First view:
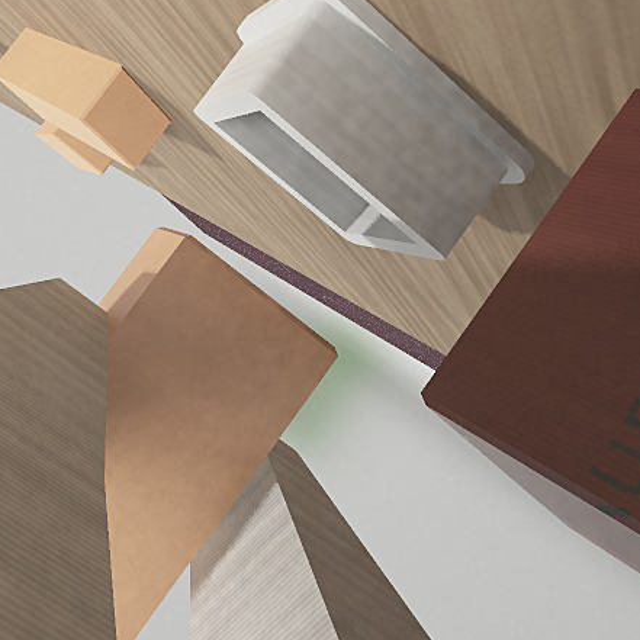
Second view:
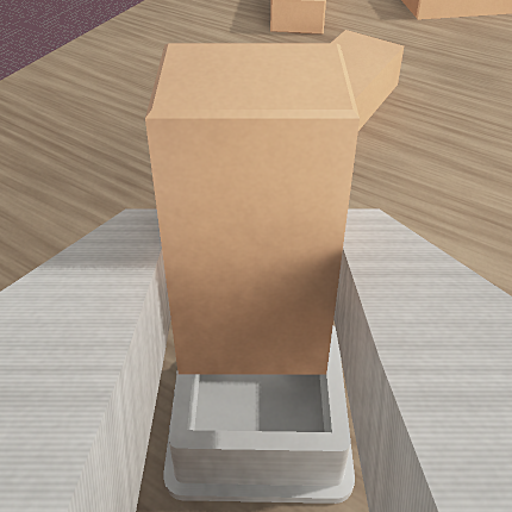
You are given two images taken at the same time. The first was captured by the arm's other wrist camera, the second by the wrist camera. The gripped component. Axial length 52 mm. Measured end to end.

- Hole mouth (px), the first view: (308, 179)
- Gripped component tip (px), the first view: (244, 283)
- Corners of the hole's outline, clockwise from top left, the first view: (213, 122), (260, 110), (417, 244), (345, 232)
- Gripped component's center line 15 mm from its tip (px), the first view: (174, 378)
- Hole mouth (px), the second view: (259, 380)
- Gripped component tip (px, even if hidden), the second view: (252, 329)
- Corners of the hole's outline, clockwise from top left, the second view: (197, 335), (323, 337), (332, 432), (187, 430)
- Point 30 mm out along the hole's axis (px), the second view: (261, 276)
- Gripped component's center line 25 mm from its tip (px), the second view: (252, 228)
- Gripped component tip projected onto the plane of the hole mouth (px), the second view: (252, 380)
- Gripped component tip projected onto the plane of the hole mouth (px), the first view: (315, 185)
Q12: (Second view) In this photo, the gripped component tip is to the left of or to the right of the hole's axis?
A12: Left
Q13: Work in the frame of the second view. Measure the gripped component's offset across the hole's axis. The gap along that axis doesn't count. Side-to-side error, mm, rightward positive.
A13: -1.4 mm
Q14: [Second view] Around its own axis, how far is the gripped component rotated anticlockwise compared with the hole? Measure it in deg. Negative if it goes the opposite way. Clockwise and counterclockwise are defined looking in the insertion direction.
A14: +1
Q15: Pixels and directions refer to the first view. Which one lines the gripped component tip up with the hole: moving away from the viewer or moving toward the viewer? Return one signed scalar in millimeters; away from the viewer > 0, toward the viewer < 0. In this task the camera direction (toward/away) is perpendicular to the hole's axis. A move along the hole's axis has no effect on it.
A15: -0.5
